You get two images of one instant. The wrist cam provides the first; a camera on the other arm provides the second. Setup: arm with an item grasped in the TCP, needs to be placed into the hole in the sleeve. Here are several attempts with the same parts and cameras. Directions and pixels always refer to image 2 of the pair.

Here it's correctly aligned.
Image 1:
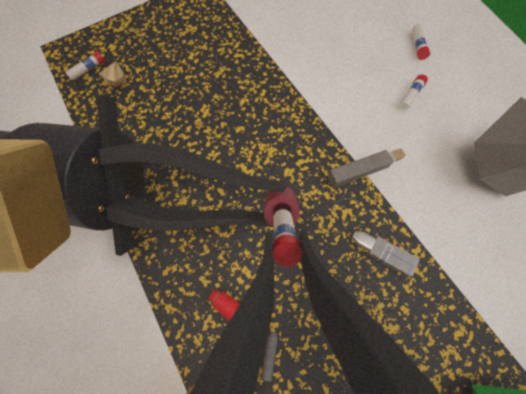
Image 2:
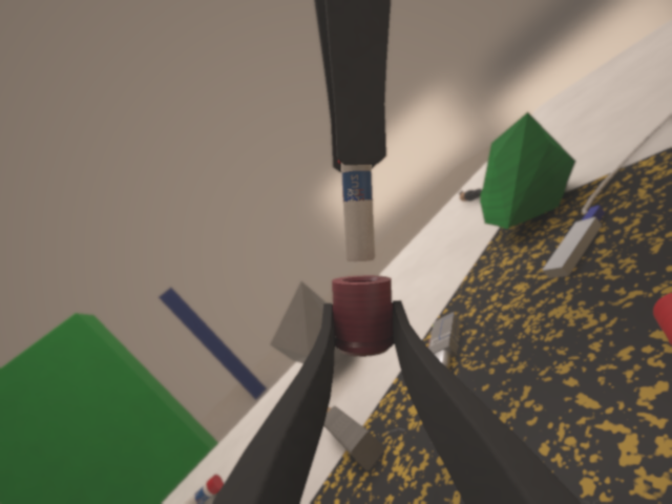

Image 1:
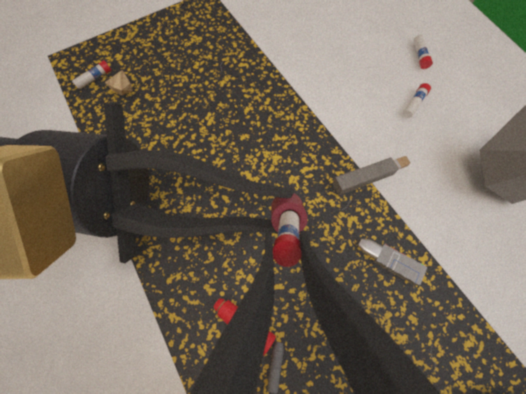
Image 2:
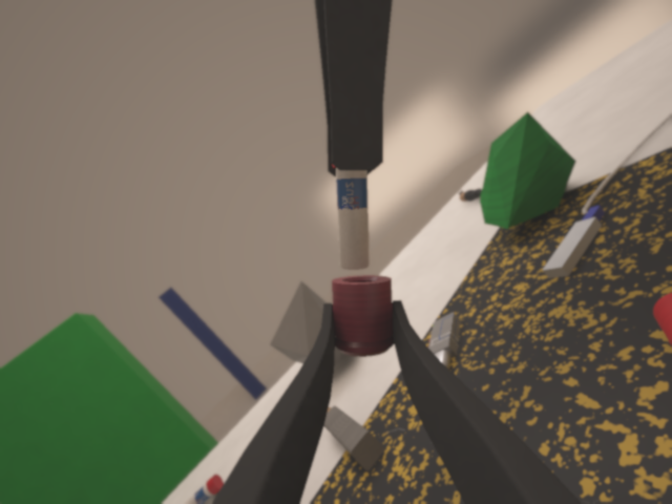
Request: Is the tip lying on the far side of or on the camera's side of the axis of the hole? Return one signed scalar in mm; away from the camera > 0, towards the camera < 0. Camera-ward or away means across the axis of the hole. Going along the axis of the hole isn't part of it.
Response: -1
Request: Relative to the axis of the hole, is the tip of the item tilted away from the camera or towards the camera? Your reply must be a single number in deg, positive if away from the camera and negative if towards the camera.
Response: 5.9
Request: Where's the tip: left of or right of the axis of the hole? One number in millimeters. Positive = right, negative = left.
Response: -2

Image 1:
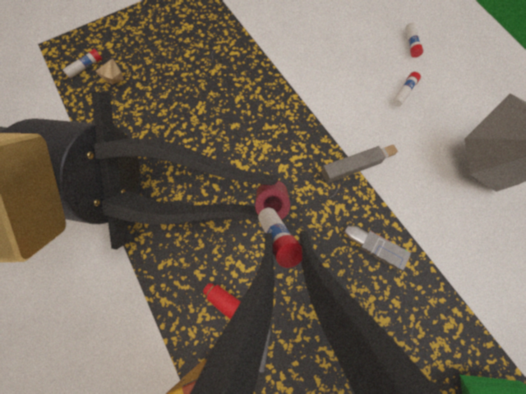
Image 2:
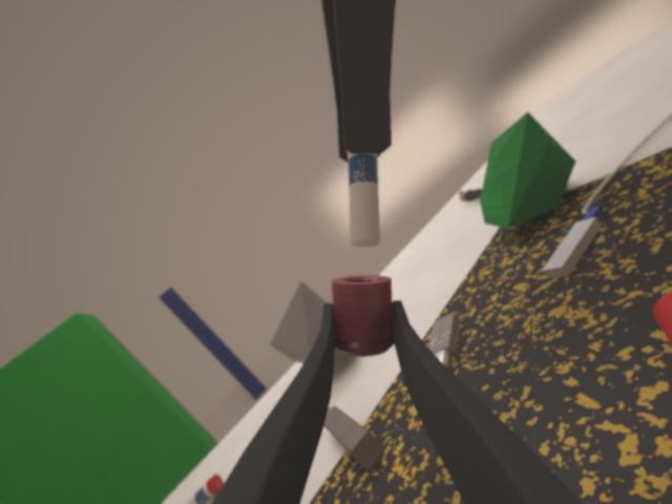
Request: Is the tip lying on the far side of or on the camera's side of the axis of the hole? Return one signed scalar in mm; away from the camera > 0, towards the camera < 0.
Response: -3
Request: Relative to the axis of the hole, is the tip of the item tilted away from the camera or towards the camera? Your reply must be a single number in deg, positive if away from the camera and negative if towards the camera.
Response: -14.1
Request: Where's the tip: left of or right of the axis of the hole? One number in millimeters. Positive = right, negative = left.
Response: 2
